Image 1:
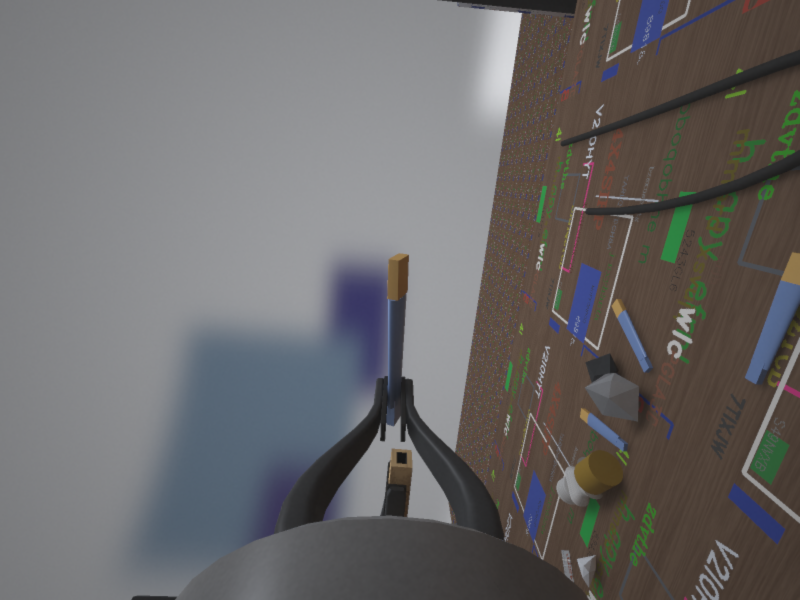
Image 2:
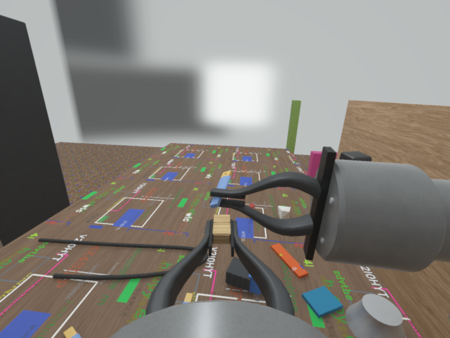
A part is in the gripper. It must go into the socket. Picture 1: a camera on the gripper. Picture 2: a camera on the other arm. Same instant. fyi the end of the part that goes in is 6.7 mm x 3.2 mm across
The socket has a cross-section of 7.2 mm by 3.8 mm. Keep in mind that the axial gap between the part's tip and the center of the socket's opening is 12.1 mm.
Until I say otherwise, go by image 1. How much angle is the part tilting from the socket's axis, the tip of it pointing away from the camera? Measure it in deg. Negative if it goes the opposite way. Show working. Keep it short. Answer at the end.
If it were straight, the part would be seen about 61° from end-on
It's seen about 51° from end-on
Its back end leans 61 - 51 = 10° nearer to the camera, so its tip points further from the camera
Final answer: +10
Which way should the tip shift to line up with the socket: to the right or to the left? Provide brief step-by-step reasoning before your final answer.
Tip at (393, 420), socket at (401, 457)
Gap along the axis ≈ 12.1 mm
Pushed straight in, it lands at (390, 447)
Its miss has a component of 11.7 px to the left
Scale that way ≈ 2.47 px/mm
Offset = 11.7 / 2.47 = 4.7 mm
Final answer: Right
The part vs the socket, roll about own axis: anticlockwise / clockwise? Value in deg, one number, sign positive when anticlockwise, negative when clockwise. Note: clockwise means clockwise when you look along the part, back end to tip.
-22
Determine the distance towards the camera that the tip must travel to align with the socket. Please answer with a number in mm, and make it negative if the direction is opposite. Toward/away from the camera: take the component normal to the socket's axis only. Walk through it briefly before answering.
Image 1: tip at (393, 420), socket at (401, 457)
Image 2: tip at (214, 206), socket at (221, 219)
Let g be the gap along the axis, d the offset away from image 1's camera, and s the offset to the right in image 1
s ≈ -4.7 mm
In image 1 it looks 13.4 mm out along the axis: 0.84 g + 0.55 d + 0.01 s = 13.4
In image 2 it looks -6.3 mm across the axis (right is positive): -1.0 d + 0.05 s = -6.3
Solving: g = 12.0 mm, d = 6.1 mm
Final answer: +6.1
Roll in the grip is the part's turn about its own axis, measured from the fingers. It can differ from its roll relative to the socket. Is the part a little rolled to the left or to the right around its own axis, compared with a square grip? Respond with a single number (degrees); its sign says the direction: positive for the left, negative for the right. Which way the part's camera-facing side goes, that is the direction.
+22
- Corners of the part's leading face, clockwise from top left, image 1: (393, 414), (400, 417), (393, 426), (386, 424)
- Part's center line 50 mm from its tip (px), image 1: (397, 306)
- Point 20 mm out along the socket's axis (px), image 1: (406, 411)
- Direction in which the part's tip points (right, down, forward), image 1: [-0.03, 0.93, 0.36]
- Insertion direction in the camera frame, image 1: [-0.09, 0.98, 0.19]
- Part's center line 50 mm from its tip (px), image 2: (224, 179)
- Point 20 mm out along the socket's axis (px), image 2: (222, 206)
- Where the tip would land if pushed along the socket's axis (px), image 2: (213, 214)
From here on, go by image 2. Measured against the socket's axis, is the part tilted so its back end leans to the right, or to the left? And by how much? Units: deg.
Right, 10°
